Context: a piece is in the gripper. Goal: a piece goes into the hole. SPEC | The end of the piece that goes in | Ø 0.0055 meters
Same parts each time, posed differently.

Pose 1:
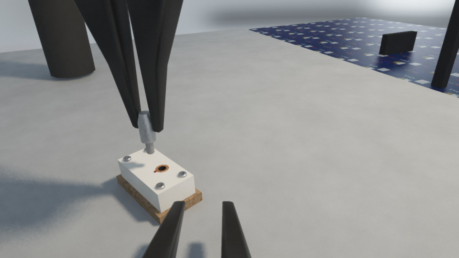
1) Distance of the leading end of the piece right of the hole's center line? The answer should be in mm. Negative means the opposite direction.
-5.9

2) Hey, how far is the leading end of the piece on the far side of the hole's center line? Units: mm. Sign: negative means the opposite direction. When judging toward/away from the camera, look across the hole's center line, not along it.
6.5

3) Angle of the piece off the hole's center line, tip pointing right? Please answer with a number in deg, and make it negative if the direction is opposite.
-1.0

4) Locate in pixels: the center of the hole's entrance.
[162, 168]

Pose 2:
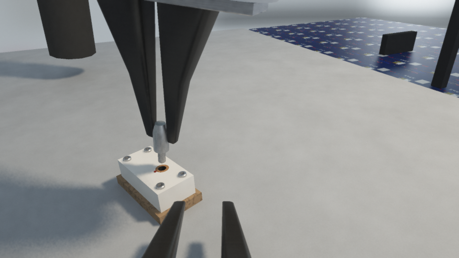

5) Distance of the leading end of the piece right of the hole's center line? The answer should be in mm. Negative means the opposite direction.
0.7

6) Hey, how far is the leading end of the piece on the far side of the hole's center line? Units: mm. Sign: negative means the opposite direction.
1.1

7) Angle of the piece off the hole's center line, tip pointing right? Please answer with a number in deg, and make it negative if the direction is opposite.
-5.5

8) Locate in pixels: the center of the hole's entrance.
[162, 168]
